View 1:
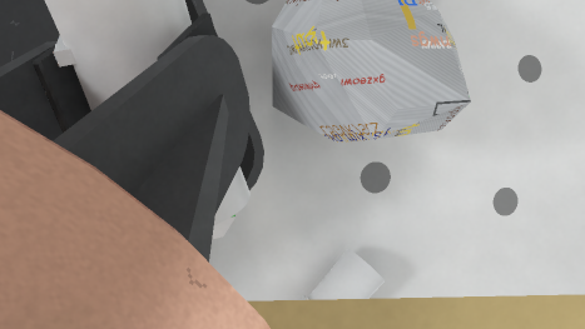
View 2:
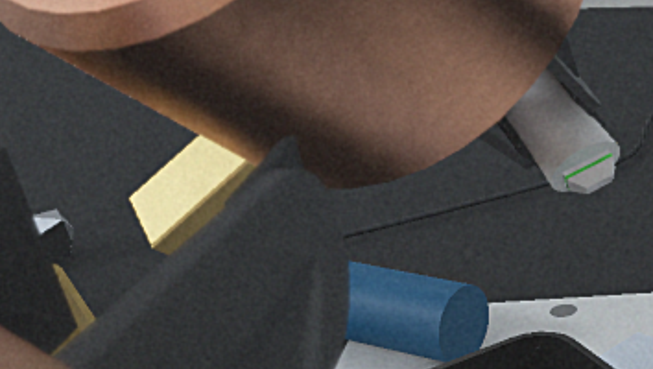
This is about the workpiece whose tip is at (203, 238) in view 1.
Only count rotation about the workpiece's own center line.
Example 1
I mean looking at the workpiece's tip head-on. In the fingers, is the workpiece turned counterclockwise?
No
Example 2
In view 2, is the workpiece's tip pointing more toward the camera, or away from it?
Toward
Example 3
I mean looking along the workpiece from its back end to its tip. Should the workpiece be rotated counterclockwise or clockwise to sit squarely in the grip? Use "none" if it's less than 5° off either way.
Clockwise
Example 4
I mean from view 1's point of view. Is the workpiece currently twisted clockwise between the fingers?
No
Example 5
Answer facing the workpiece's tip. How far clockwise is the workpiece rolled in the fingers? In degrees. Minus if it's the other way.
24
